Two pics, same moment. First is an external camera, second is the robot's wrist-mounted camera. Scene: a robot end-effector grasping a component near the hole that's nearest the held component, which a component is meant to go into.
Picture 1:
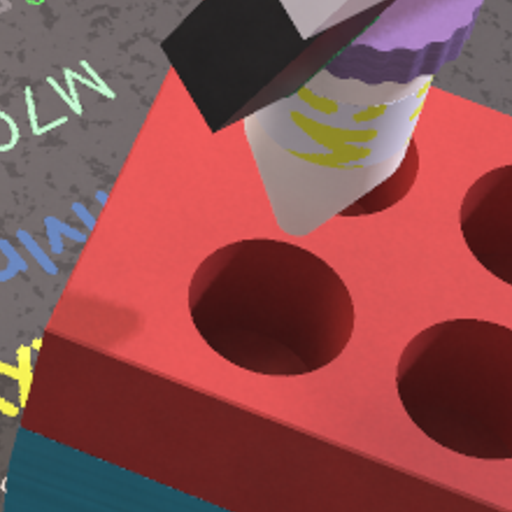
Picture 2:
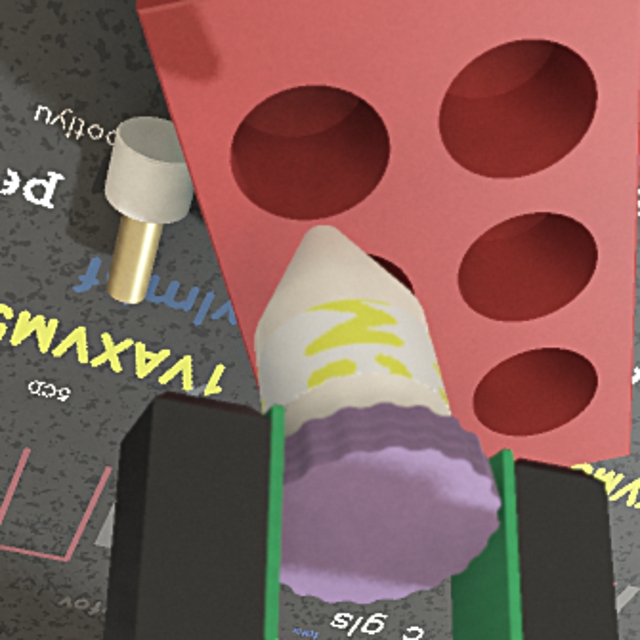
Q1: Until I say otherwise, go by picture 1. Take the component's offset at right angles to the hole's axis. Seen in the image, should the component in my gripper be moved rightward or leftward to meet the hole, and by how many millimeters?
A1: Rightward, 0.7 mm
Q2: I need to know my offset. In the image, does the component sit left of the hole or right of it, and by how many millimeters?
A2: Left of it, 0.7 mm
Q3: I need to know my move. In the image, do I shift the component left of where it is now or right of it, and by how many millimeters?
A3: Right of it, 0.7 mm
